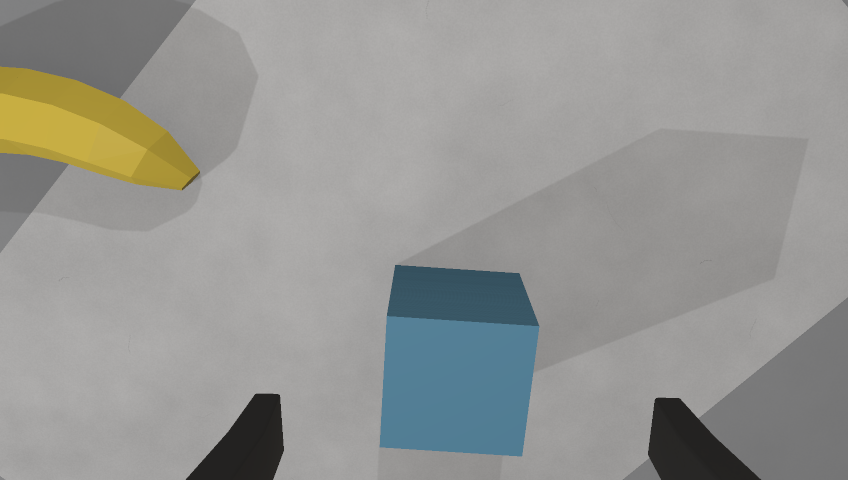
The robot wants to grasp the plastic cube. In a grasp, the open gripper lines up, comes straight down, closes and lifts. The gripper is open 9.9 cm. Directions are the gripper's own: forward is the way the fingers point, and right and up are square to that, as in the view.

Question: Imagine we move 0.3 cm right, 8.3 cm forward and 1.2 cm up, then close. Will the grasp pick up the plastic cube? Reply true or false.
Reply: false

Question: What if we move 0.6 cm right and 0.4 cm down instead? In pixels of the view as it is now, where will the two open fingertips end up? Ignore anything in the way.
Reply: (304, 435) and (671, 439)

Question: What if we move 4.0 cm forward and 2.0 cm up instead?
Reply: (306, 297) and (616, 300)
